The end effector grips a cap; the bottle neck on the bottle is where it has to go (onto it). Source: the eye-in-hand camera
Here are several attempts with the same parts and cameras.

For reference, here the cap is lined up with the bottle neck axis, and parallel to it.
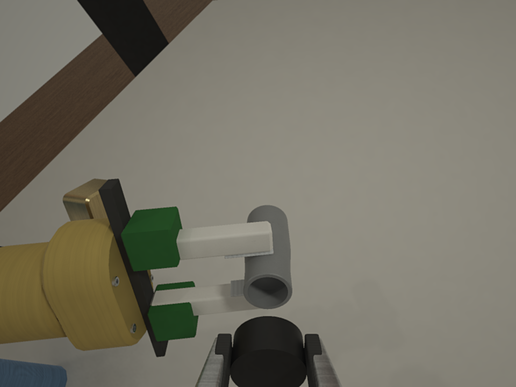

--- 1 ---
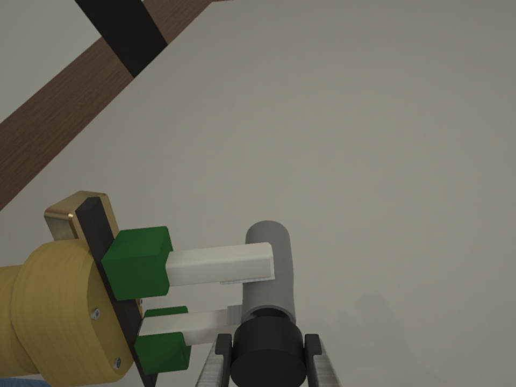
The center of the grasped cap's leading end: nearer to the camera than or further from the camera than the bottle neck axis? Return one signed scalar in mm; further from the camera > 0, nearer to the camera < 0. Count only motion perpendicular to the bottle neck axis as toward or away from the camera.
0.4

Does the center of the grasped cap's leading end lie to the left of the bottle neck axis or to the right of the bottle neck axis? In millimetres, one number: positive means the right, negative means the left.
-0.2

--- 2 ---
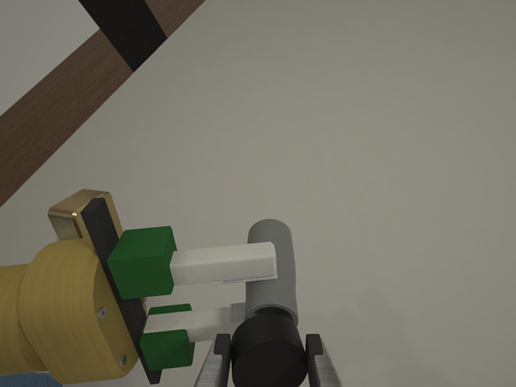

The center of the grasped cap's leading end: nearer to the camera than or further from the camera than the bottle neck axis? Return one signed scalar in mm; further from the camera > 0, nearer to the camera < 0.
-0.5

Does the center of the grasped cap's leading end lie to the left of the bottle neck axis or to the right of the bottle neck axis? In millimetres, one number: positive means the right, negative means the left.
-2.8

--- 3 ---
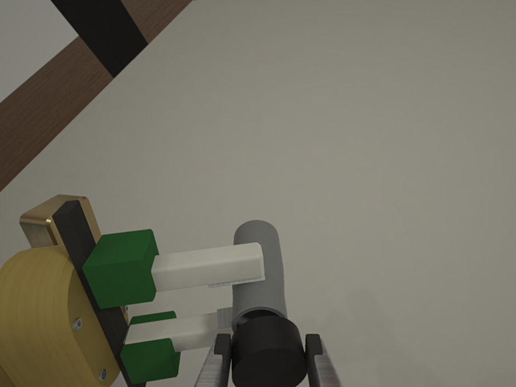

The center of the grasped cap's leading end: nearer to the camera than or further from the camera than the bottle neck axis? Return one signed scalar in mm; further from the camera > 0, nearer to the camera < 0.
2.6

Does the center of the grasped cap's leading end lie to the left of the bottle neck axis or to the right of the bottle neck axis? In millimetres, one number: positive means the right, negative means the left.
2.3

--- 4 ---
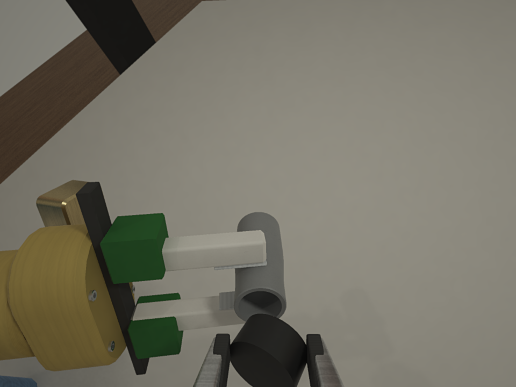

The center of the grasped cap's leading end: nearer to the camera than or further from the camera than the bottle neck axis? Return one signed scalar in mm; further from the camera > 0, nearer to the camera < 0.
2.1

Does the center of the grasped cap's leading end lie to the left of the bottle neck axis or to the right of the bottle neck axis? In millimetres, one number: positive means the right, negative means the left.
6.8

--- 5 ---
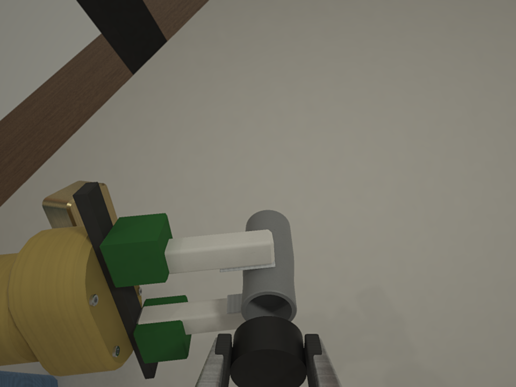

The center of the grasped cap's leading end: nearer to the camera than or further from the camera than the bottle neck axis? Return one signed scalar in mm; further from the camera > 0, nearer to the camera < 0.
6.9

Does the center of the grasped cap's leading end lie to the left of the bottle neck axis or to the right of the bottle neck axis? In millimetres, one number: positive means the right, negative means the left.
-0.4

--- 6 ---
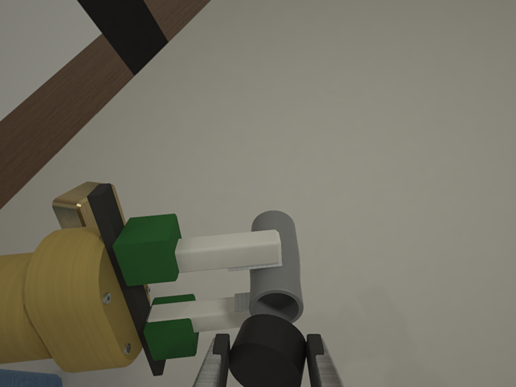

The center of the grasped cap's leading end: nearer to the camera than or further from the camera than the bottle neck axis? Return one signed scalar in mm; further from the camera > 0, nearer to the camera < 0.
4.9

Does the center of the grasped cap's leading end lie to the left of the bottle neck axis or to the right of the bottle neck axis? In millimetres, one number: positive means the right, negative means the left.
-2.0

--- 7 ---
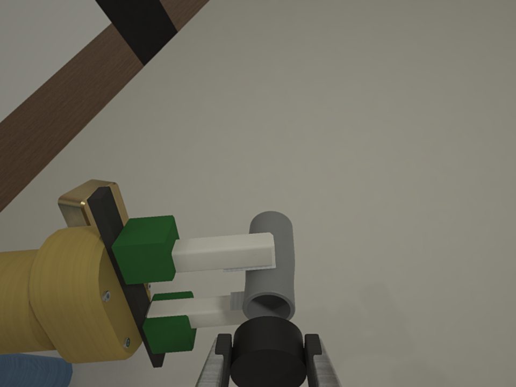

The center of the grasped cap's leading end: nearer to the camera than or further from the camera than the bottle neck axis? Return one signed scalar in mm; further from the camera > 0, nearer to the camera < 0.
0.1

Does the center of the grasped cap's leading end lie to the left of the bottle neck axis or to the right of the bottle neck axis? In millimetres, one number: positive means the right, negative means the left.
0.1
